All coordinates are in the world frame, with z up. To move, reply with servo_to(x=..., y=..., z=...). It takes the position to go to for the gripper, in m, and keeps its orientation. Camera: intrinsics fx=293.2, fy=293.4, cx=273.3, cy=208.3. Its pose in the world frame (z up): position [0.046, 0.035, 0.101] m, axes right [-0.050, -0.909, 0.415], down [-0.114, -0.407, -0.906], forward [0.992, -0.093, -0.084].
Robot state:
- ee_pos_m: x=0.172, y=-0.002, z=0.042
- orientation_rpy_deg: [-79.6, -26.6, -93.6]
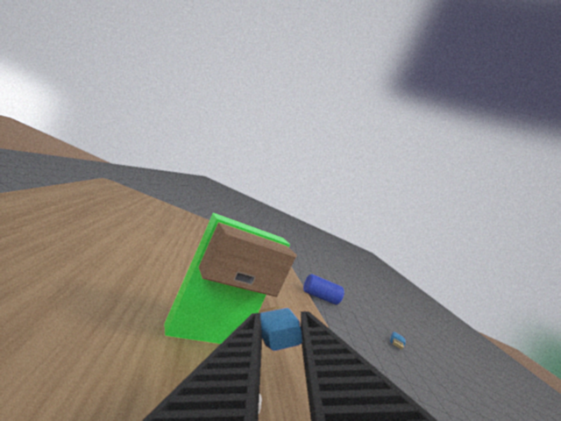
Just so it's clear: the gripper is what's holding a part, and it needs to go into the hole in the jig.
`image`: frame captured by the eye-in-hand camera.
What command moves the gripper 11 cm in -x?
servo_to(x=0.062, y=-0.002, z=0.042)

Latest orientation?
[-79.6, -26.6, -93.6]
